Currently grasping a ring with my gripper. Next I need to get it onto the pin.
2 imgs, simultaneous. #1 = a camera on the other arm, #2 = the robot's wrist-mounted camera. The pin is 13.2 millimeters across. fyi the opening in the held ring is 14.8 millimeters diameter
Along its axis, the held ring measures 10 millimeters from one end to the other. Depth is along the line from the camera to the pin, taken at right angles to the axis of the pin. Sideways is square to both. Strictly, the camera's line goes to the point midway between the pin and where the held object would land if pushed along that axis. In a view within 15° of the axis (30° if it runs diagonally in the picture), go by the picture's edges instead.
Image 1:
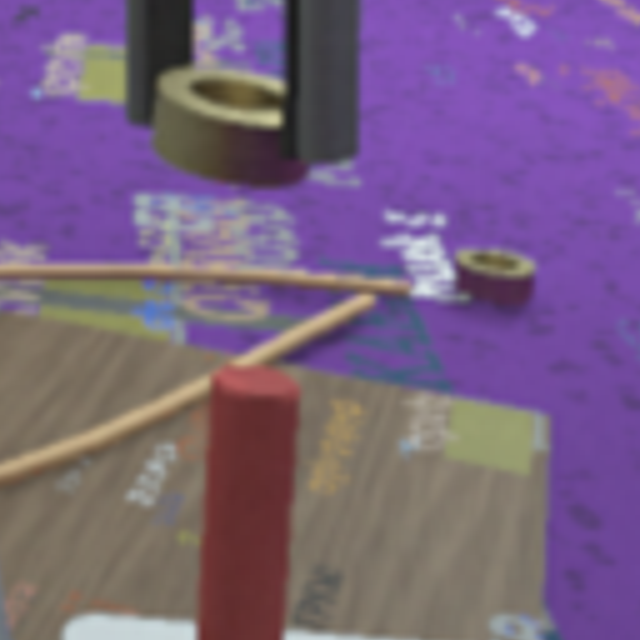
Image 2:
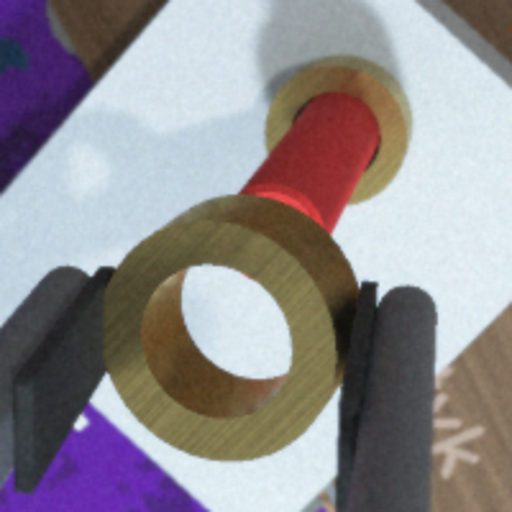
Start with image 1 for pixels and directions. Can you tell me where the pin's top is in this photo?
[255, 379]

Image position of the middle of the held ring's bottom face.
[228, 158]

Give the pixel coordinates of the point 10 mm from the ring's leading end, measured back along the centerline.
[238, 96]

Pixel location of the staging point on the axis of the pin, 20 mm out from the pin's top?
[263, 253]

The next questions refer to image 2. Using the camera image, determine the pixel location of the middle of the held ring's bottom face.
[251, 307]

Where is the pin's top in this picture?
[271, 237]

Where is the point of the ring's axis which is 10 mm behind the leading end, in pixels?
[215, 341]

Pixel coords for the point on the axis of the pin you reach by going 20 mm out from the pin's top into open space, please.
[236, 291]

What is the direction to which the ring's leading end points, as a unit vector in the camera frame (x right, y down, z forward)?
[0.27, -0.14, 0.95]

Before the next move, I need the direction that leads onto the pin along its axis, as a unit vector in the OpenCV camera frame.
[0.14, -0.17, 0.98]

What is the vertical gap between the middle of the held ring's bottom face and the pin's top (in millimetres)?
34

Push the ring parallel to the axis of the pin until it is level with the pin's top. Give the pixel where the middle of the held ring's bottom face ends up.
[308, 211]

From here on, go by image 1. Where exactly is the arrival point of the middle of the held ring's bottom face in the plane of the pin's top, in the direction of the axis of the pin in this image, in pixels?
[216, 373]

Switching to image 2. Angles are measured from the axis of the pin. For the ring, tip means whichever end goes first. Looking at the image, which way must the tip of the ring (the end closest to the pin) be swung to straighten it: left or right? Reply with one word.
left

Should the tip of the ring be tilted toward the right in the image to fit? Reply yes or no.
no

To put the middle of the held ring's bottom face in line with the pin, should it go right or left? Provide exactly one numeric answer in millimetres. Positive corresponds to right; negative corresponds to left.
-2

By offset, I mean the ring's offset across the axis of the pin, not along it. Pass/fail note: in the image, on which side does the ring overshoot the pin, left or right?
Right

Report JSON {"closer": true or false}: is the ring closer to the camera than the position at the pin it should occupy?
{"closer": true}

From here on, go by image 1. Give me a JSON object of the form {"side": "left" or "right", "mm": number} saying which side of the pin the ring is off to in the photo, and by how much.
{"side": "left", "mm": 6}

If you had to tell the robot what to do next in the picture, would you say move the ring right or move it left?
I'd say move it right.
